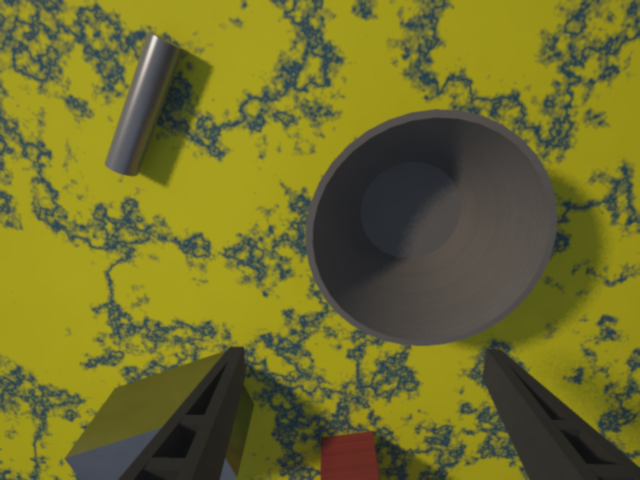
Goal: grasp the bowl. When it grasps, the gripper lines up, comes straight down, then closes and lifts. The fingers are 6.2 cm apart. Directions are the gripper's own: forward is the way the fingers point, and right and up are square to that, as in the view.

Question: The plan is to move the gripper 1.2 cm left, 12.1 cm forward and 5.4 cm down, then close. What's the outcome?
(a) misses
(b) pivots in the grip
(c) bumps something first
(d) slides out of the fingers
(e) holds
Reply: c

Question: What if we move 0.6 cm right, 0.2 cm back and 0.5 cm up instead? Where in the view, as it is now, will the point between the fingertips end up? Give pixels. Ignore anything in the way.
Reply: (389, 350)

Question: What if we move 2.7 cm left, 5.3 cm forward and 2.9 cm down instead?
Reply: (282, 341)

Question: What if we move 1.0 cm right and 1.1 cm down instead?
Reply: (401, 396)

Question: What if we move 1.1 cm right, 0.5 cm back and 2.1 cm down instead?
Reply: (403, 440)
